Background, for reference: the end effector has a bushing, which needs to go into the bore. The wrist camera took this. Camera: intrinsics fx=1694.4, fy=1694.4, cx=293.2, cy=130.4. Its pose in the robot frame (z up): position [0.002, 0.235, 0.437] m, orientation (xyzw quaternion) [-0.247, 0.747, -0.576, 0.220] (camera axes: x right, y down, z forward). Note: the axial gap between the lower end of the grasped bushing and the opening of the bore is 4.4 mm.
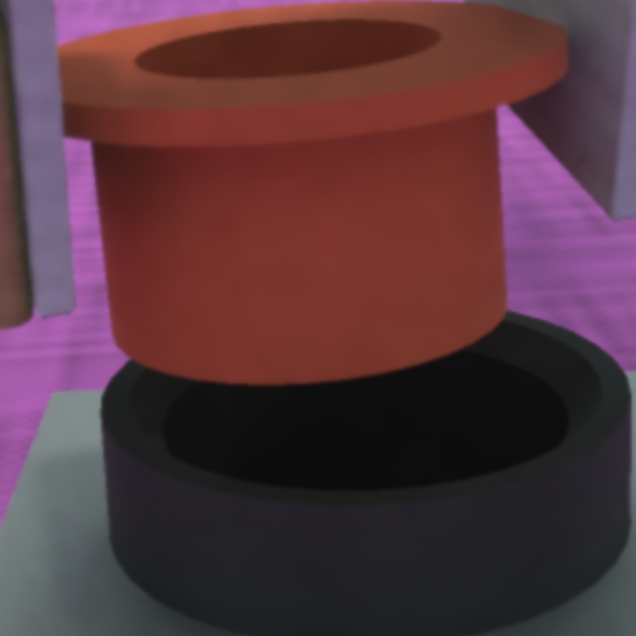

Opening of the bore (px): (363, 385)
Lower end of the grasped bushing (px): (309, 309)
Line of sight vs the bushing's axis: 71°
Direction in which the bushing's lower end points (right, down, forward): [0.08, 0.97, 0.22]
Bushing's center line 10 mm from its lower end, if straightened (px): (302, 156)
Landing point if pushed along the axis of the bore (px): (312, 374)

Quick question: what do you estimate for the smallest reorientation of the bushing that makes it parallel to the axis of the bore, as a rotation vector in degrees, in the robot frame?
[1, -2, 0]

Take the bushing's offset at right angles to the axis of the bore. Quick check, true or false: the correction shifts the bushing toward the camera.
True

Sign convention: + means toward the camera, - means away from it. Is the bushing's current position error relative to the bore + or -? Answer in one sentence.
The error is -.

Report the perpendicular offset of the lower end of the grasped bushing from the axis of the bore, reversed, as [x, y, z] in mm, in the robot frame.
[-3.9, -0.3, 0.0]

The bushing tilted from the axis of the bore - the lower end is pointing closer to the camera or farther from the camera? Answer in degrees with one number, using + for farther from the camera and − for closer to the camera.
-1

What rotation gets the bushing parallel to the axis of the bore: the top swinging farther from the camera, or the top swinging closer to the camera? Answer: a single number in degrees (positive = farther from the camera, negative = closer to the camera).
-1

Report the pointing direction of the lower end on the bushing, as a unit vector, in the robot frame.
[-0.04, -0.01, -1.00]
